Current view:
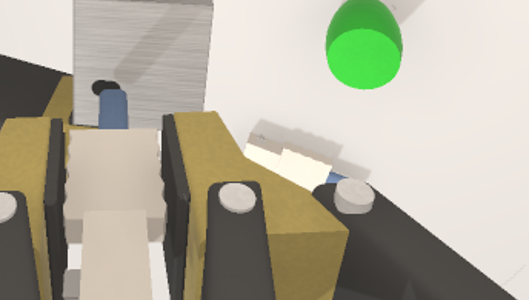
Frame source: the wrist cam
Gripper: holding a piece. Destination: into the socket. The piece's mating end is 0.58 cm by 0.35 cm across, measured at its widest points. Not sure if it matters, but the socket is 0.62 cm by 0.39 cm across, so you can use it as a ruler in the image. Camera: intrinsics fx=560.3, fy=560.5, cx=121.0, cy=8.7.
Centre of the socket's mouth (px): (106, 88)
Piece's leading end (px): (113, 95)
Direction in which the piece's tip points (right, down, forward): [-0.02, -0.46, 0.89]
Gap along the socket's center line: 2.5 mm
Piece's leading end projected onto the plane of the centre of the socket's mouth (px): (114, 89)
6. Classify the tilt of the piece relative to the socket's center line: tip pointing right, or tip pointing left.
Left
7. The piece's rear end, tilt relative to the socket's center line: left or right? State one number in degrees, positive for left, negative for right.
-7
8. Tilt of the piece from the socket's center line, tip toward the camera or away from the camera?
Toward
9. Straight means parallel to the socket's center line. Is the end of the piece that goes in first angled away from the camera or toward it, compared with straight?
toward
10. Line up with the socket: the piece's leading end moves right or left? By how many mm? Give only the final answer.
Left, 1.7 mm
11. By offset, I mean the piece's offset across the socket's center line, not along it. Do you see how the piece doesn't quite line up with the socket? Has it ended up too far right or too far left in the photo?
It's ended up too far right.
